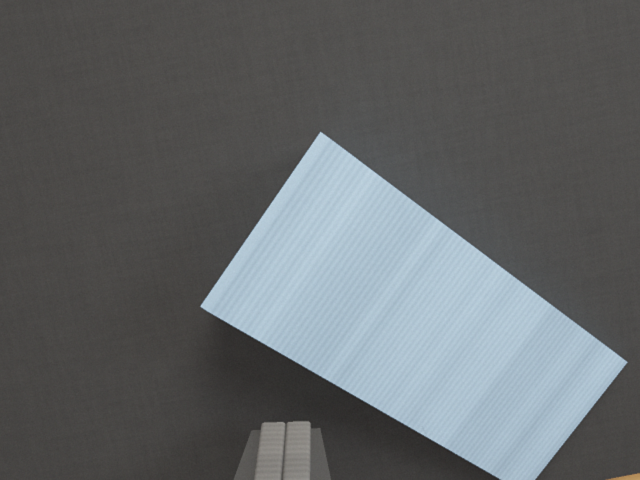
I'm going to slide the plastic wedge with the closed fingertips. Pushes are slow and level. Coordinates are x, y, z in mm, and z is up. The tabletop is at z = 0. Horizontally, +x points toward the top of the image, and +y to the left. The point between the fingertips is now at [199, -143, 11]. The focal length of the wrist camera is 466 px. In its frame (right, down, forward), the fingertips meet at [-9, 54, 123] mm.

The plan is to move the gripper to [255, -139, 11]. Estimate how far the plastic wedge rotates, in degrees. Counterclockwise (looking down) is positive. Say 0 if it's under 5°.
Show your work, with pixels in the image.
The push goes from [287, 445] to [268, 236].
In the image, it goes mostly up.
The center of mass is at [388, 301].
The push's line passes left of the center of mass.
Pushing up, left of the center of mass, turns it clockwise.
Answer: -27
